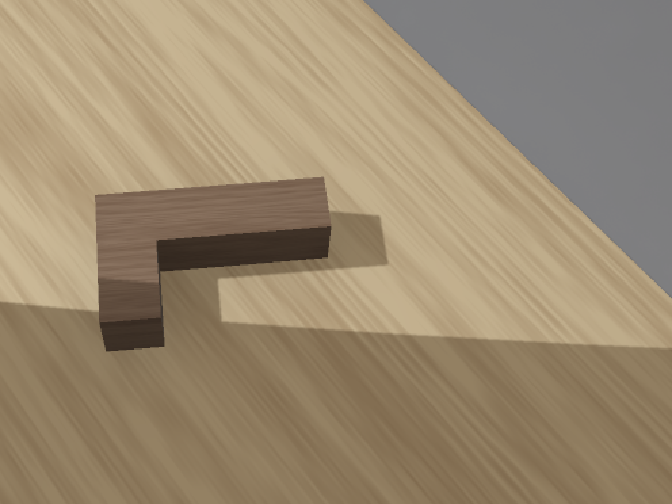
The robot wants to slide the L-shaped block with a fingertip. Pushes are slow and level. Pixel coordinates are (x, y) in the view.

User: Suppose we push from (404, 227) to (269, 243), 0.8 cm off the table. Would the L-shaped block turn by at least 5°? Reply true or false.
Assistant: false
